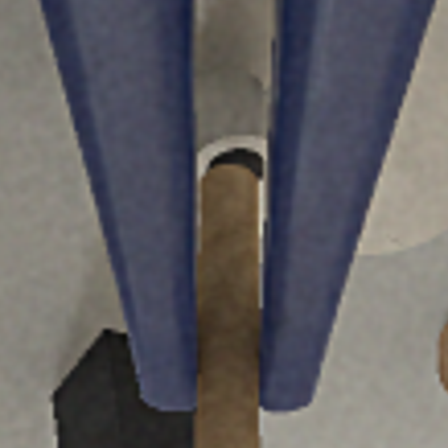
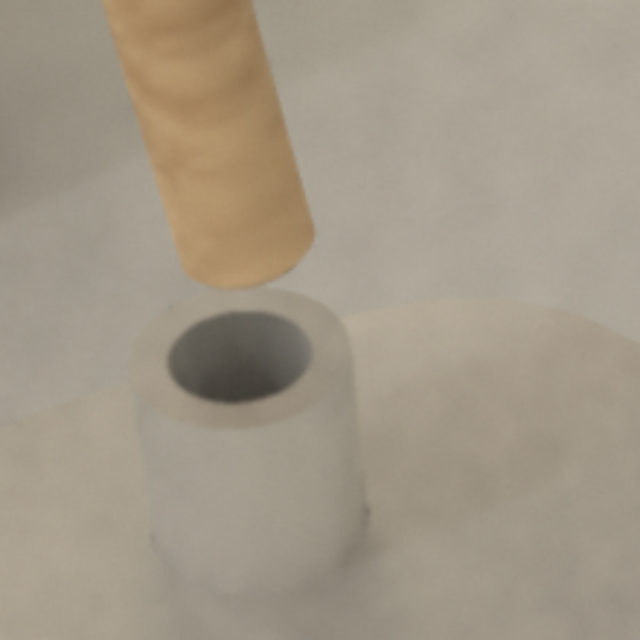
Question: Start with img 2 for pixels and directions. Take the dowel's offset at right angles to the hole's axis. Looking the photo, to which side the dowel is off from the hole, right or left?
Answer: Right
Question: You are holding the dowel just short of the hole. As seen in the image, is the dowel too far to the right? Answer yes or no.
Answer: Yes
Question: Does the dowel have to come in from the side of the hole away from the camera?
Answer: Yes
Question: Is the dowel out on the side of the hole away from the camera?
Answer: Yes
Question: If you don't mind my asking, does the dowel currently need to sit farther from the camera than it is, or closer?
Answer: closer
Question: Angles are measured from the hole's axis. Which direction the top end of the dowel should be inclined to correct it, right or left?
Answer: It should be inclined to the right.
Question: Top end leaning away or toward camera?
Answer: away
